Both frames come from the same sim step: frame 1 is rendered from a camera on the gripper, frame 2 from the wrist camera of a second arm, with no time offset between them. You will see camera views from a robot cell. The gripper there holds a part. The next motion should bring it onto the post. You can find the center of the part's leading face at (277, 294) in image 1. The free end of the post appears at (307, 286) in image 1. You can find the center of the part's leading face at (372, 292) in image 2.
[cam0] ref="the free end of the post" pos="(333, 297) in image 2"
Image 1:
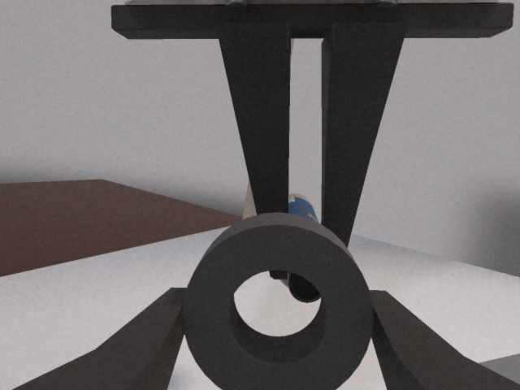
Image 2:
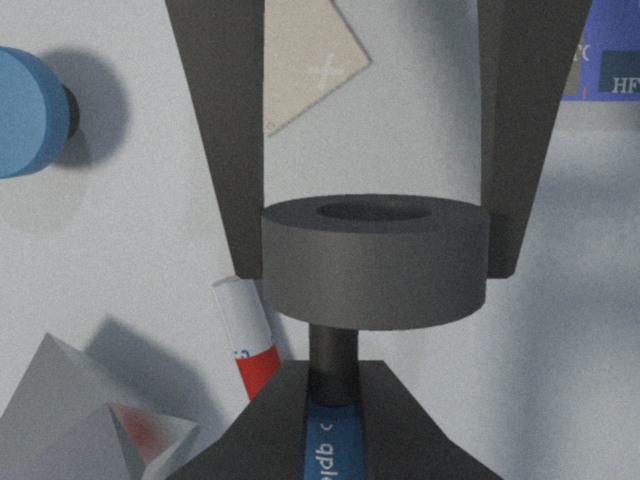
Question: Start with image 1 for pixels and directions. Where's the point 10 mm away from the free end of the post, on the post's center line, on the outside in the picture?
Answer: (310, 300)

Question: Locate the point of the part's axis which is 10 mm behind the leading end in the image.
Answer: (277, 310)

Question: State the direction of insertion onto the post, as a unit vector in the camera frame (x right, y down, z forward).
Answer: [0.04, -0.13, 0.99]

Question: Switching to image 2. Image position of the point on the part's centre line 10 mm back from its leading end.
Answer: (373, 237)

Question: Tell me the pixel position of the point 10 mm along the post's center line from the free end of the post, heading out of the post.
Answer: (333, 242)

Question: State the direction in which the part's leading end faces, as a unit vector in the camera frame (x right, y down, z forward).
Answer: [0.01, 0.98, 0.22]

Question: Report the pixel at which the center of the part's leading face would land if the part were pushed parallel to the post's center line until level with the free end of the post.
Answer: (372, 294)

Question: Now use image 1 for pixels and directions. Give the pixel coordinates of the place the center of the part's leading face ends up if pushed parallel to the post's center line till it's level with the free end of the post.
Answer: (277, 294)

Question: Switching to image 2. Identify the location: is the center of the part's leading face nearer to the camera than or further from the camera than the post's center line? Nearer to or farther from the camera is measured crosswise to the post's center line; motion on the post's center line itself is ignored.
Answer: Further

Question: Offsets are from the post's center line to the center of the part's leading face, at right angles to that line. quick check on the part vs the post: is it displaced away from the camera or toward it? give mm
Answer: away from the camera, 2.3 mm

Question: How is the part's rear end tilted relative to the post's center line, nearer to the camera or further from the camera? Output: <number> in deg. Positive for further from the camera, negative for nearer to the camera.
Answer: 0
